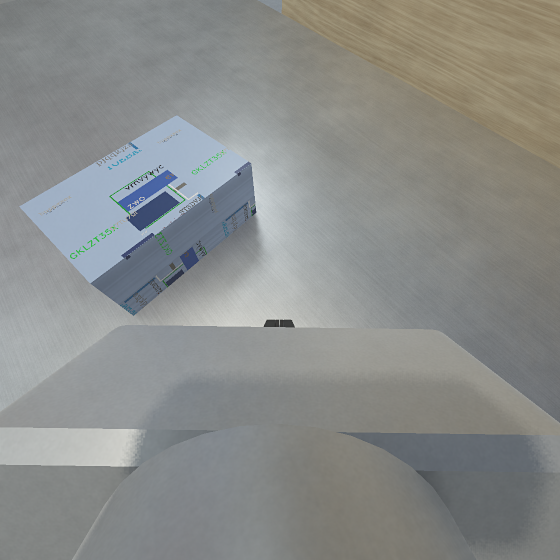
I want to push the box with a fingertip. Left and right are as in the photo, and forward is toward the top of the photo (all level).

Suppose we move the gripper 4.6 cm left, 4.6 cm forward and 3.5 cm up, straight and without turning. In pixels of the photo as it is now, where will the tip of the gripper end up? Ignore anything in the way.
(193, 223)

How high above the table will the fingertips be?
4.4 cm

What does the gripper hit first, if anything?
Nothing
